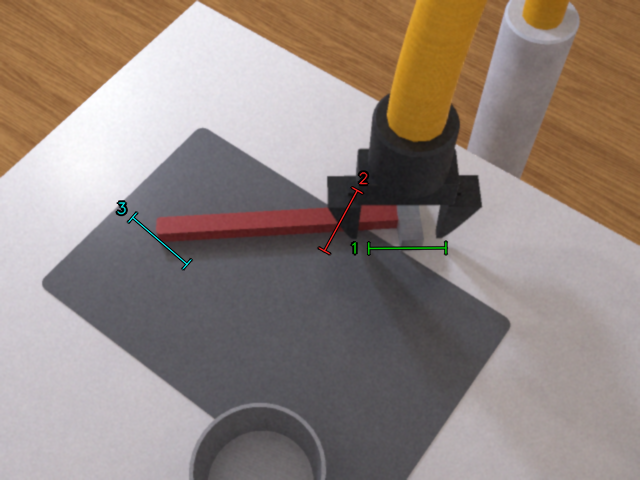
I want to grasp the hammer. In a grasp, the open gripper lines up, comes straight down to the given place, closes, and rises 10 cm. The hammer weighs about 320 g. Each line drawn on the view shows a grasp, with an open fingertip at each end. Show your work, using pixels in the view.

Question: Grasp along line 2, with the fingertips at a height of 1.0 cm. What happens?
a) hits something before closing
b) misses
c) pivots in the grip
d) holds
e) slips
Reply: Open fingertips: (324, 250) and (357, 190)
Way in: clear.
The fingers overlap it by 0.7 cm from their tips.
Width at the pads: 2.9 cm
Once gripped, the pads press on it about 25° from head-on.
Weight: about 320 g
Center of mass: (387, 217), 4.7 cm horizontally from the middle of where it's gripped
That's more twist than the pads can resist.
Answer: c
